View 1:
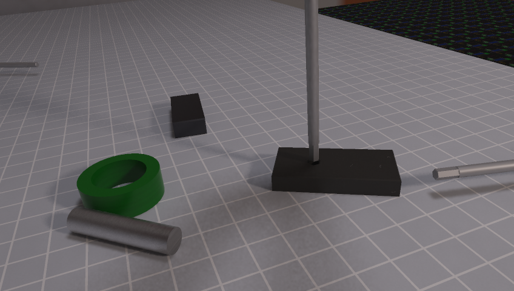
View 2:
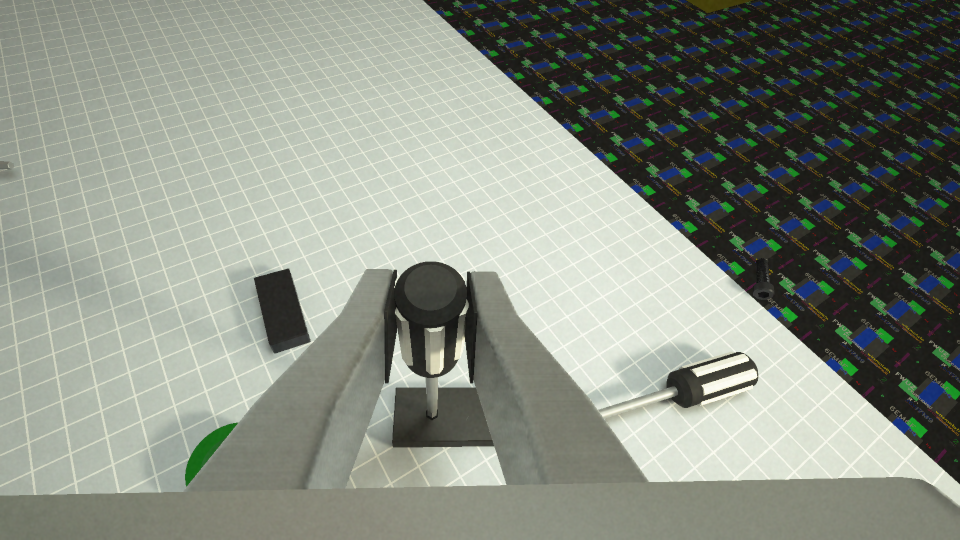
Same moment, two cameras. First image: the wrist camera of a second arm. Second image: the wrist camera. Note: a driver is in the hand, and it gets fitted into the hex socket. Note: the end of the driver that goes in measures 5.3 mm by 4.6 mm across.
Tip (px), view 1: (314, 159)
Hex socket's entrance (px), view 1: (313, 161)
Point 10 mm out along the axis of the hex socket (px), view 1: (313, 143)
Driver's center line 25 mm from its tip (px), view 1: (313, 115)
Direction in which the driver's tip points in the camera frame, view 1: [0.10, 0.83, 0.56]
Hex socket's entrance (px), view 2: (432, 413)
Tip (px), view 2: (432, 412)
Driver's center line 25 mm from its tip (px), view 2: (432, 398)
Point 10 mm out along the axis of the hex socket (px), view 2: (432, 406)
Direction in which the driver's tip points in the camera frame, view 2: [-0.08, 0.51, 0.85]
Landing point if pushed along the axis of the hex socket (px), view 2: (432, 413)
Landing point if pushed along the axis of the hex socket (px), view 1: (314, 161)
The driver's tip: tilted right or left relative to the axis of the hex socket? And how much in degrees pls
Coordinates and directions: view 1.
1° right
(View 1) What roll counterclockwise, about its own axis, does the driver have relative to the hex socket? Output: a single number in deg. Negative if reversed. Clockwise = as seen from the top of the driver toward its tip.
0
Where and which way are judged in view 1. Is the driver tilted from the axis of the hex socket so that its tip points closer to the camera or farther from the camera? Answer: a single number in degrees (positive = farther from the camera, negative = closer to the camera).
6
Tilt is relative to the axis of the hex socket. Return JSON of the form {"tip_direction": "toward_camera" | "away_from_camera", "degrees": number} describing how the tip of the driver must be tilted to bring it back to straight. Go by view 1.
{"tip_direction": "toward_camera", "degrees": 6}
